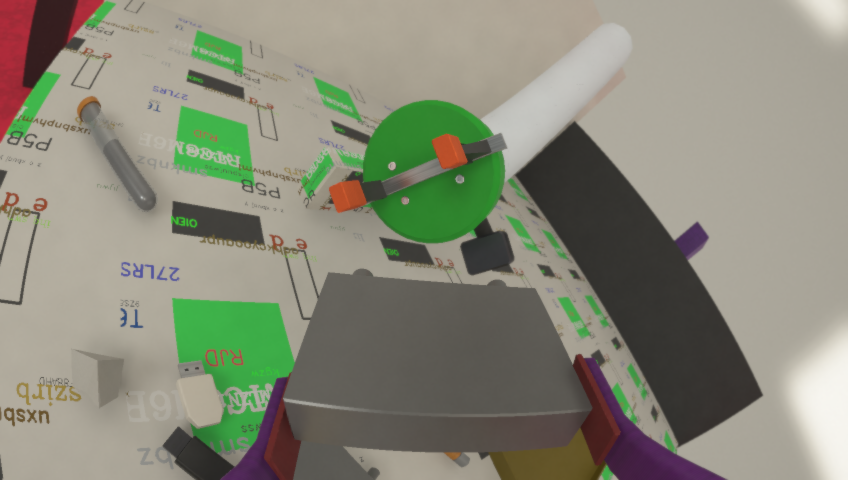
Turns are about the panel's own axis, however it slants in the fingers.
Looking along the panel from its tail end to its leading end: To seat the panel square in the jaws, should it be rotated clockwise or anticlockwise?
Anticlockwise
